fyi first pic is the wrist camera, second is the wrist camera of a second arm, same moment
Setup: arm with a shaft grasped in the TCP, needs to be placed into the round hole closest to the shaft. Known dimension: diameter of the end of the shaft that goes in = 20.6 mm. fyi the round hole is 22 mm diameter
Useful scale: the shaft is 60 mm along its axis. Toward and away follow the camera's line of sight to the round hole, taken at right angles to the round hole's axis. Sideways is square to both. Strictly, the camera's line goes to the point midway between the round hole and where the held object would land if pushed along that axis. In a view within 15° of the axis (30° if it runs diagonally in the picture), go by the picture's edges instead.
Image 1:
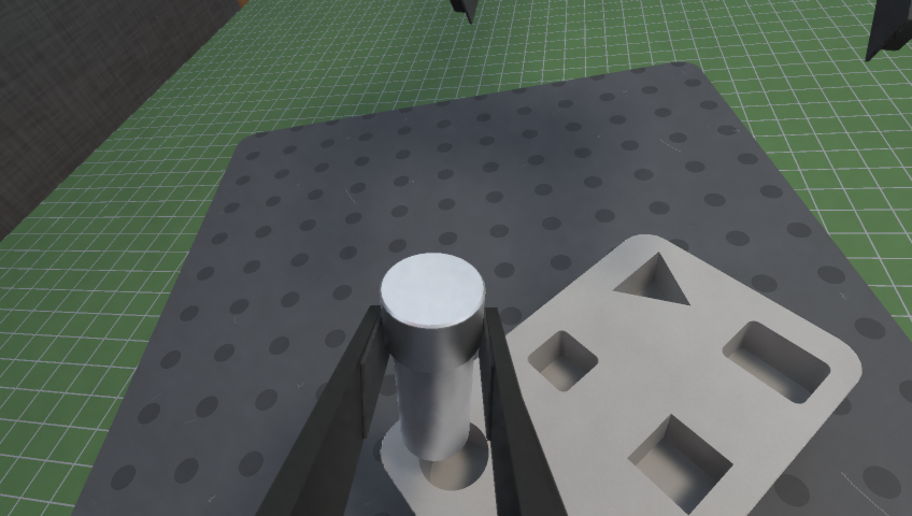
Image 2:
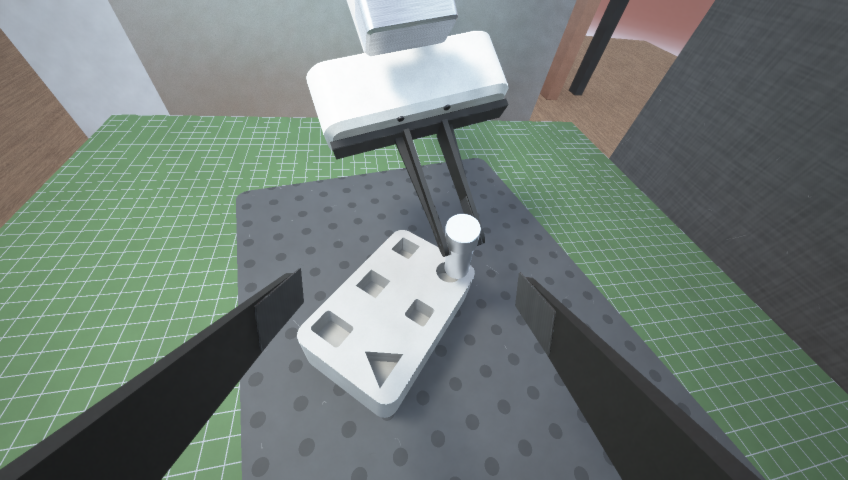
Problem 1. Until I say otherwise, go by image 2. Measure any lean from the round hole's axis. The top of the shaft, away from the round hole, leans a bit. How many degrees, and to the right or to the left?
4° to the left
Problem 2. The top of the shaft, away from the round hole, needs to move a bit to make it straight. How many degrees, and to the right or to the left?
4° to the right
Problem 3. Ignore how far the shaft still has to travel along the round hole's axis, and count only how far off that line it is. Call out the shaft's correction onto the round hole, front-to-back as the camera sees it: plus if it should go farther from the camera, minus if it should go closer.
+1 mm
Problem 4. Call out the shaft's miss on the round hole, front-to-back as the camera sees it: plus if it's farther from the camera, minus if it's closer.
-1 mm
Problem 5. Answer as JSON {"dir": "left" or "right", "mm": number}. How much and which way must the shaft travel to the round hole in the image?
{"dir": "left", "mm": 6}
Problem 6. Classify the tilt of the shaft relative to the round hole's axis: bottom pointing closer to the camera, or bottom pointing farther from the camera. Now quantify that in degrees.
Farther, 11 deg
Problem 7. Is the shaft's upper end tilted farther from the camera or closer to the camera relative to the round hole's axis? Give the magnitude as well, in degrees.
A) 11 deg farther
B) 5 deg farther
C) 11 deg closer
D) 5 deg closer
C
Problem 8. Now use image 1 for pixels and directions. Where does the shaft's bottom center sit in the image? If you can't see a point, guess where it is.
(435, 427)
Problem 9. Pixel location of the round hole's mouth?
(453, 453)
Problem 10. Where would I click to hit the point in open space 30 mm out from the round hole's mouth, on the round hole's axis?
(434, 409)
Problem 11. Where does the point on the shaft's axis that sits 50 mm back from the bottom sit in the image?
(433, 315)
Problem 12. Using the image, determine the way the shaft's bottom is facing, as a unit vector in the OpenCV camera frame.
[-0.02, 0.76, 0.65]
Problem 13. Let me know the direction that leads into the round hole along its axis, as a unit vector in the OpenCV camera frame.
[0.16, 0.67, 0.72]
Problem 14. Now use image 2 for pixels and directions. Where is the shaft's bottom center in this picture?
(456, 267)
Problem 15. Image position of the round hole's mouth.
(448, 271)
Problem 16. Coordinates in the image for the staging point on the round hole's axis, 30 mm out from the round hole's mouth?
(455, 250)
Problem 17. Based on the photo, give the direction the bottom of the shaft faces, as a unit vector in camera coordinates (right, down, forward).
[0.02, 0.52, 0.85]
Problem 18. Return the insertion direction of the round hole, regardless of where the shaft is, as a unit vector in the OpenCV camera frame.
[-0.11, 0.65, 0.75]
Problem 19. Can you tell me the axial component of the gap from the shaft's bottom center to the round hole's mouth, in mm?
10 mm
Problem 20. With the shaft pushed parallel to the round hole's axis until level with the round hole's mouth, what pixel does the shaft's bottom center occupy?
(454, 274)
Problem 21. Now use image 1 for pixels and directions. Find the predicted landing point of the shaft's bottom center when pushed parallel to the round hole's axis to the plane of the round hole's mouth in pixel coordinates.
(441, 441)
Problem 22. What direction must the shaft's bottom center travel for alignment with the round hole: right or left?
Right
